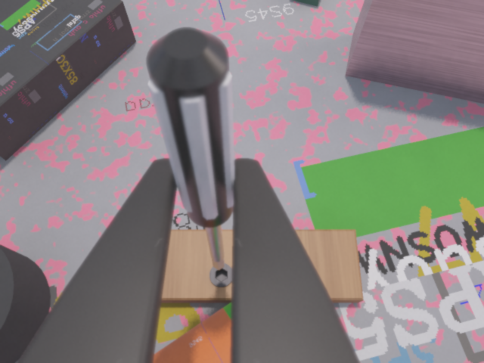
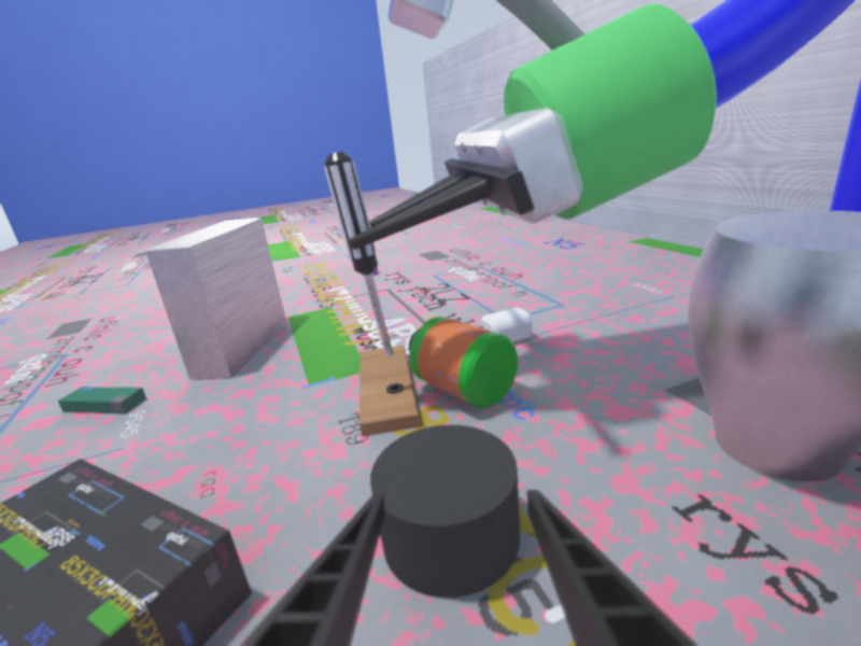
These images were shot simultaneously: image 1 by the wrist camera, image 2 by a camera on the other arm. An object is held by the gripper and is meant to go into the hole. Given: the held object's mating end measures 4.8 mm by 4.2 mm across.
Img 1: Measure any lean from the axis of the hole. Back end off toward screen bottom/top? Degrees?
Toward screen top, 5°
